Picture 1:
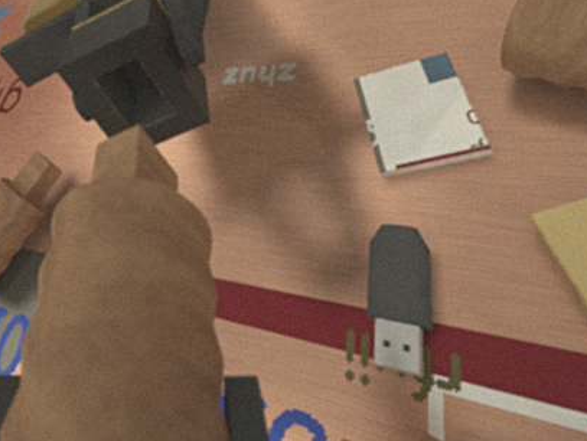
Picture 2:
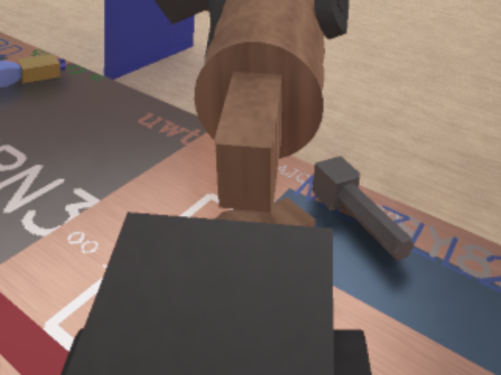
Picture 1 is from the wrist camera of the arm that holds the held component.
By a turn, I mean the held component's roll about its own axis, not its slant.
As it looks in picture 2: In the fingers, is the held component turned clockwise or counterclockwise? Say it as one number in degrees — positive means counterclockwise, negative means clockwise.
-29

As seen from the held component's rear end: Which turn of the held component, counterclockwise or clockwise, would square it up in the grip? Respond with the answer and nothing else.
Clockwise

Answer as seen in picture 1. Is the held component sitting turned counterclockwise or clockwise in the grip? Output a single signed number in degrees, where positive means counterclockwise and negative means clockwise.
29
